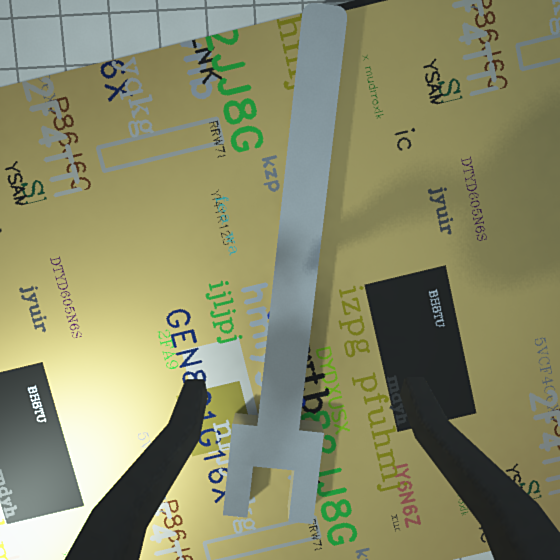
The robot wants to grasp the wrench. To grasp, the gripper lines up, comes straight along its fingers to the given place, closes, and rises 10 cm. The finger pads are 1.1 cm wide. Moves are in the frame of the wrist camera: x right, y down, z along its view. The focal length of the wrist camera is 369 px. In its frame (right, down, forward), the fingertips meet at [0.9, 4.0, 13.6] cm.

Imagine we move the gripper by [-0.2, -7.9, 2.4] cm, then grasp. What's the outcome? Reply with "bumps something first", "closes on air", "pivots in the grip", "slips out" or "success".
closes on air

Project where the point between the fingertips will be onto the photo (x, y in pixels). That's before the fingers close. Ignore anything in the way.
[296, 188]

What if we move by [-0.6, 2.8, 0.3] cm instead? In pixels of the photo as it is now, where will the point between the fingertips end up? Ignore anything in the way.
[287, 459]

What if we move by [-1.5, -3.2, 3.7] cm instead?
[267, 295]

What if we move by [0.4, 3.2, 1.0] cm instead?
[311, 460]

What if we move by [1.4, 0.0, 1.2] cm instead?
[338, 379]

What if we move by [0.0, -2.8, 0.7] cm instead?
[303, 311]

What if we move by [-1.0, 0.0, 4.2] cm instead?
[278, 362]

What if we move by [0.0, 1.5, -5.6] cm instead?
[321, 529]

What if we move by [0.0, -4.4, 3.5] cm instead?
[299, 272]
